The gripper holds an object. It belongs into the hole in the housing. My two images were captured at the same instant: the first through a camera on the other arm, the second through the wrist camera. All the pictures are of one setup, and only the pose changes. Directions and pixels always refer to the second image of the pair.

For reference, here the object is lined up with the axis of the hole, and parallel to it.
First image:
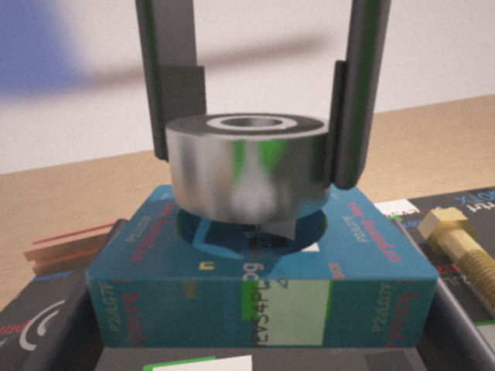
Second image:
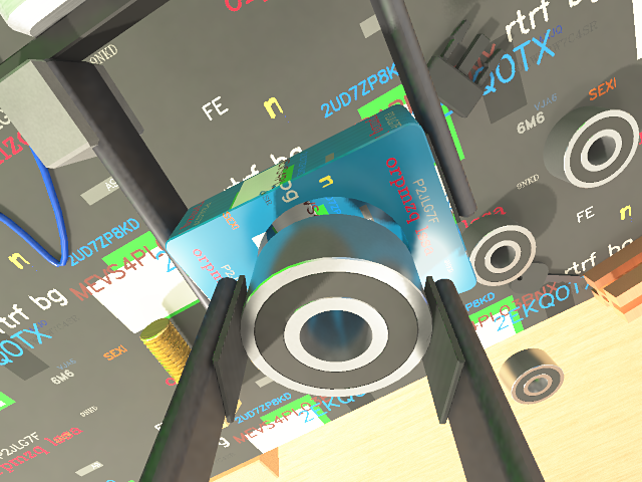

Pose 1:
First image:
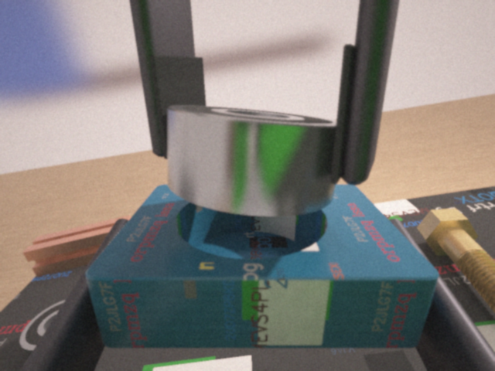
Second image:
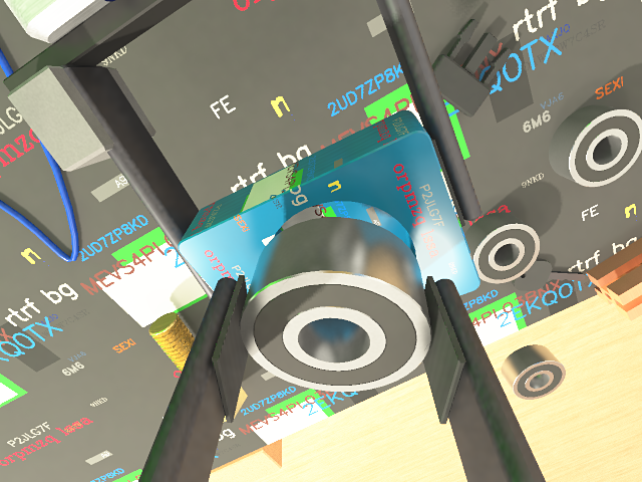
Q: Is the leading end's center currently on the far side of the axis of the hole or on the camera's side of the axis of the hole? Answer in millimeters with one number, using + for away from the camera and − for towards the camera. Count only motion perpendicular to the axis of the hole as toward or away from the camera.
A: -3.1
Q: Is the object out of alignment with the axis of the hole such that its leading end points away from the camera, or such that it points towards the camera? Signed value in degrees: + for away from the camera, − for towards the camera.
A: -5
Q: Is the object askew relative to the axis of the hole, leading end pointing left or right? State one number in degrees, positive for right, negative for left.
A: 3
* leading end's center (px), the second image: (337, 284)
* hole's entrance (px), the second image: (341, 268)
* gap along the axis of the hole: 11.3 mm

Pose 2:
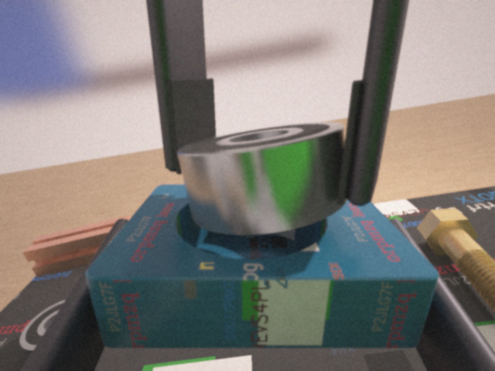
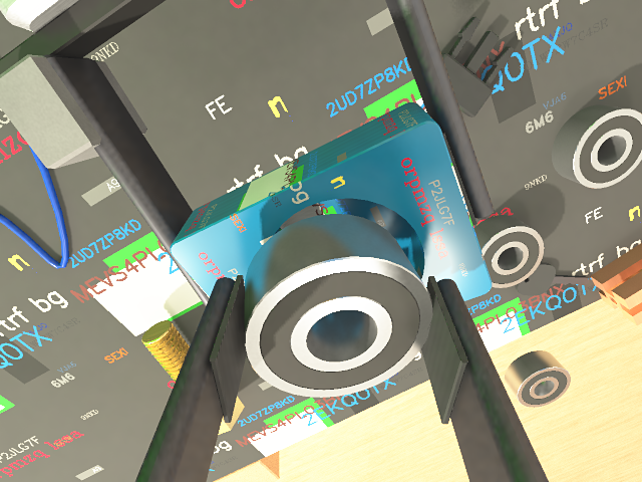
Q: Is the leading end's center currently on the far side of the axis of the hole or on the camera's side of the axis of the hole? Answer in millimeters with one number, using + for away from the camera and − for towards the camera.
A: 1.0
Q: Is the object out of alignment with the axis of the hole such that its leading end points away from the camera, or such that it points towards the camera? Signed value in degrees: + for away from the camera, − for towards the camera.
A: -1
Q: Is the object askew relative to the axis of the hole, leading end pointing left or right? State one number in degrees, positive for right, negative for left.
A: -10
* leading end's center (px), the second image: (327, 286)
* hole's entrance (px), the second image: (344, 270)
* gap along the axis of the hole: 5.4 mm
